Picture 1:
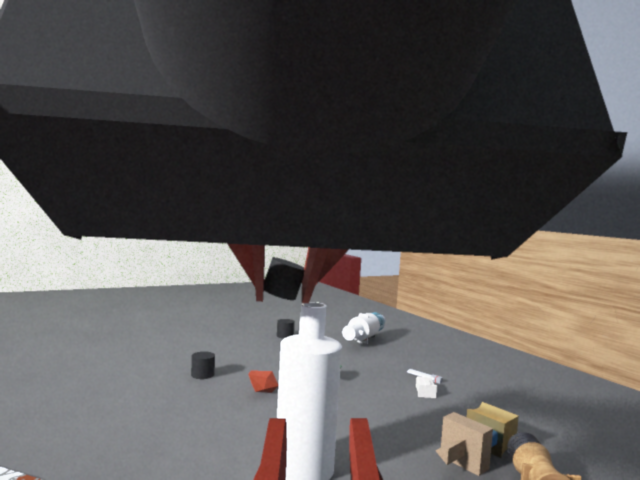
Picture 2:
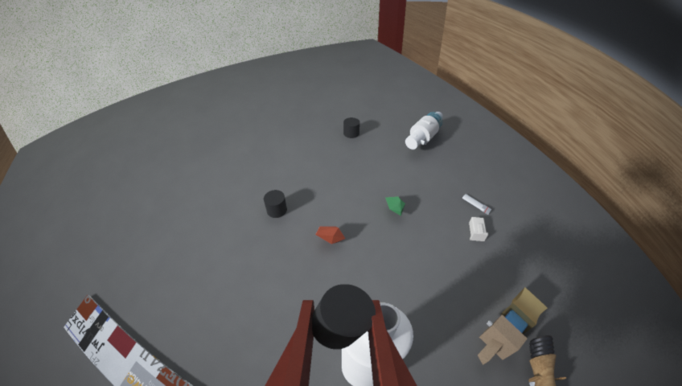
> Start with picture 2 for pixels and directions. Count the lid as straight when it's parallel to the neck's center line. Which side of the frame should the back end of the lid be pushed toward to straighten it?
Left
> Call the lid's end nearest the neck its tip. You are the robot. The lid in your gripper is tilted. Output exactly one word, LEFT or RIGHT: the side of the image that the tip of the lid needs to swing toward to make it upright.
RIGHT
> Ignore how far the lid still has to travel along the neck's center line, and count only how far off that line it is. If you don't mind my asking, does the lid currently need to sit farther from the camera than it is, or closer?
farther
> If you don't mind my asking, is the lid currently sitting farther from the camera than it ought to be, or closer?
closer
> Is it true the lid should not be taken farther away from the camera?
No
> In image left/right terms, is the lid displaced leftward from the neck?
Yes
